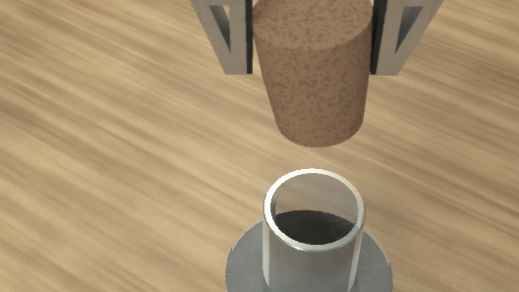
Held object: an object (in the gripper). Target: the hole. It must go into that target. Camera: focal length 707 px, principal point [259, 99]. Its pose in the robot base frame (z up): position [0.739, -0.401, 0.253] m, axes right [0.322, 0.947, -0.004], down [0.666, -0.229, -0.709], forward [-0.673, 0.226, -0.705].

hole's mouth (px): [314, 207]
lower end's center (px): [319, 116]
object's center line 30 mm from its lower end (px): [310, 14]
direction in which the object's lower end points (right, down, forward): [0.12, 0.74, 0.66]
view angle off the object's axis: 47°
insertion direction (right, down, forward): [0.00, 0.71, 0.70]
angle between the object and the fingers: 7°
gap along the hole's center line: 42.3 mm
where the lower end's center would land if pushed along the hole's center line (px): [311, 219]
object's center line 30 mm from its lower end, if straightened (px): [327, 17]
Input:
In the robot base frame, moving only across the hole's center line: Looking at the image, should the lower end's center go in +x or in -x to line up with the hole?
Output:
-x
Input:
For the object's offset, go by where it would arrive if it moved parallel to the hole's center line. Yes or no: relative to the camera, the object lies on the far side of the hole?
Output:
No
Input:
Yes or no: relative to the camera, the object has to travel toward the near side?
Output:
No
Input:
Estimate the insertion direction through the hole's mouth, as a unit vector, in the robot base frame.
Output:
[0.00, 0.00, -1.00]
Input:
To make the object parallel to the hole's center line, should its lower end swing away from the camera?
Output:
yes
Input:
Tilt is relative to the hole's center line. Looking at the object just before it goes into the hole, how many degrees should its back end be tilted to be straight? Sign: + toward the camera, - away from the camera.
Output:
+2°
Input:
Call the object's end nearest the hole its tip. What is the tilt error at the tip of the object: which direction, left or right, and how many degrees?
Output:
Right, 7°
